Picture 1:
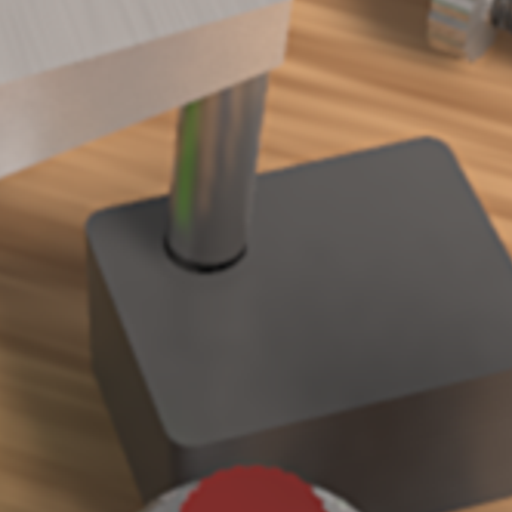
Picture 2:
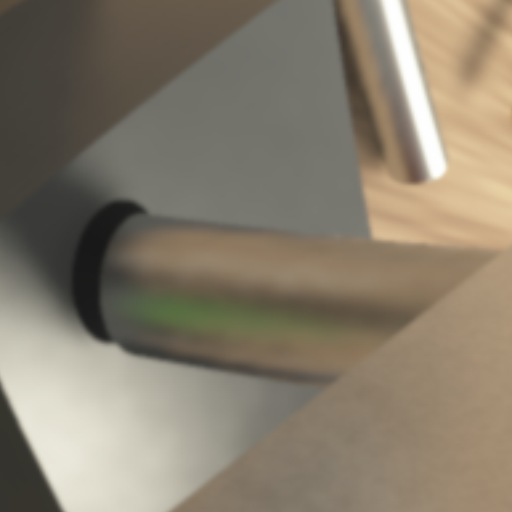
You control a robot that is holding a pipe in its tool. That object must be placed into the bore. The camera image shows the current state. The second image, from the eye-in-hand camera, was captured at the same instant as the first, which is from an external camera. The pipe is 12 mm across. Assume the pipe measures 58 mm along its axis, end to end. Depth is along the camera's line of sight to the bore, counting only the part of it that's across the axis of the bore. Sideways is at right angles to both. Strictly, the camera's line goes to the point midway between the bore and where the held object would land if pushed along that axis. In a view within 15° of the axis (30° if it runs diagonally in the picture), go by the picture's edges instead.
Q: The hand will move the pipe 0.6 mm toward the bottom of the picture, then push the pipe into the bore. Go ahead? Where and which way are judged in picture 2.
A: No. That move goes the wrong way. Tilt the pipe's tail end 4° toward the bottom of the picture and 3° nearer to the camera, pivoting on its tip. Move the pipe 0.6 mm toward the top of the picture. Then slide it straight in.
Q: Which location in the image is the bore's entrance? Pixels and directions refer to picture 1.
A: (205, 243)
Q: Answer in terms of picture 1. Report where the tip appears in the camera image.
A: (206, 234)
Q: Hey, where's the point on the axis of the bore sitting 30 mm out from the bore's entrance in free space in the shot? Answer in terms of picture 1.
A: (208, 90)
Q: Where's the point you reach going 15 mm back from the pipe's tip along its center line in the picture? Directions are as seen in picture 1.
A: (215, 157)
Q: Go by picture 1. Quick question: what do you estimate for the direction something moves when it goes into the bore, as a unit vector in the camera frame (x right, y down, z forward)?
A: [0.01, 0.60, 0.80]
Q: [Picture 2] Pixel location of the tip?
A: (142, 285)
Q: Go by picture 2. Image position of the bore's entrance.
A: (118, 272)
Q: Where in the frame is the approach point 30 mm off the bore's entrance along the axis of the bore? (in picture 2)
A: (430, 341)
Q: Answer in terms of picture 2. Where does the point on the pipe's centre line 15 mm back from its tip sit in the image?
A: (294, 307)
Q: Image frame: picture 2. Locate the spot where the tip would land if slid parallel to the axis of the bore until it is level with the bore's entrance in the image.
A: (120, 279)
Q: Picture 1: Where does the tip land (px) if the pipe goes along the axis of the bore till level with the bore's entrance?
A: (206, 246)
